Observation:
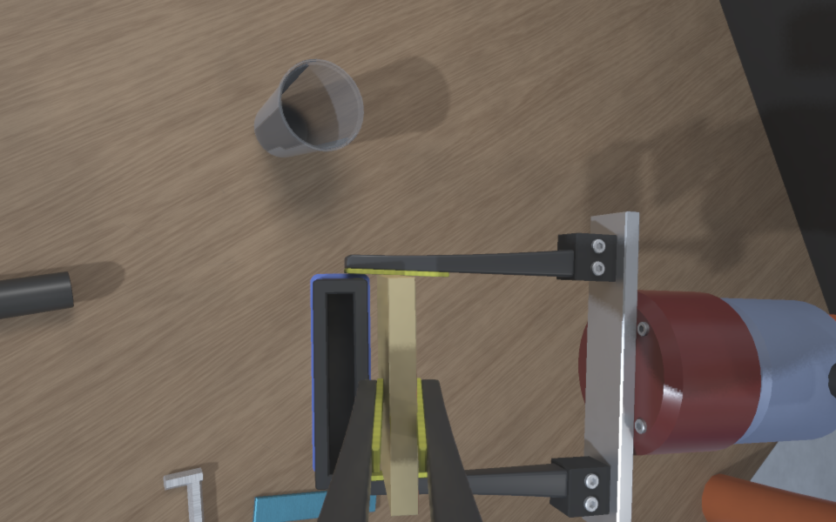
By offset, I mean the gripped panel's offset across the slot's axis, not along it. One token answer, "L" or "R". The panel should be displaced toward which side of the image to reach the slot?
L

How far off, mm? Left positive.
-13.4 mm

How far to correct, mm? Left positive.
13.4 mm

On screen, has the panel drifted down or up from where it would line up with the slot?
Up

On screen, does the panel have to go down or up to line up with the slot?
Down
